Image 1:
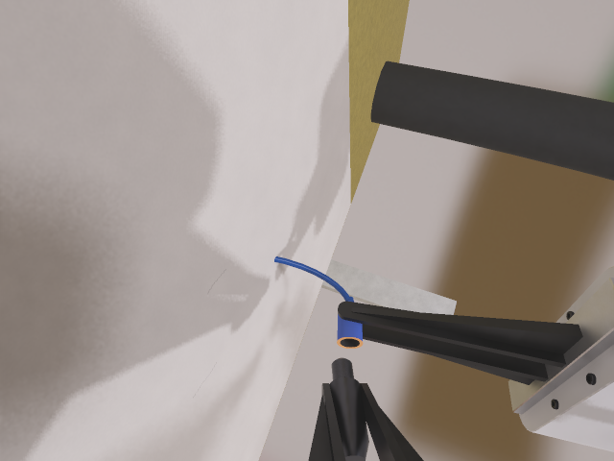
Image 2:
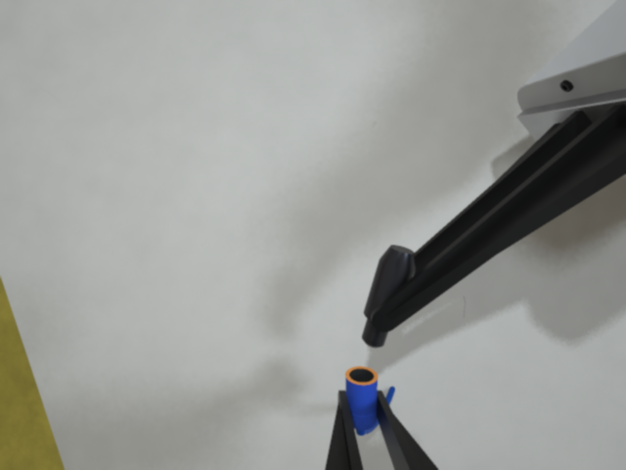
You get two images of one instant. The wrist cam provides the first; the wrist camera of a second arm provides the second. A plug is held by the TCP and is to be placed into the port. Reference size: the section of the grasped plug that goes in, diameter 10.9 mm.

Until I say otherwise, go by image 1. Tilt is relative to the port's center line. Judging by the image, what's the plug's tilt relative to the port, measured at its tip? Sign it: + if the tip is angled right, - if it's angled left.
-7°

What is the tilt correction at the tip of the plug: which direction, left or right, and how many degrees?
Right, 7°

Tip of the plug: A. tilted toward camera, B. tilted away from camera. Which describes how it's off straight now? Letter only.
B

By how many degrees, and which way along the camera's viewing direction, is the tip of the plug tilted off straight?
13° away from the camera

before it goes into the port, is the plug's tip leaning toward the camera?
no

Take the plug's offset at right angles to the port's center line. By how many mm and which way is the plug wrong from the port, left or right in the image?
5 mm left

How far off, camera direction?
5 mm too close to the camera.
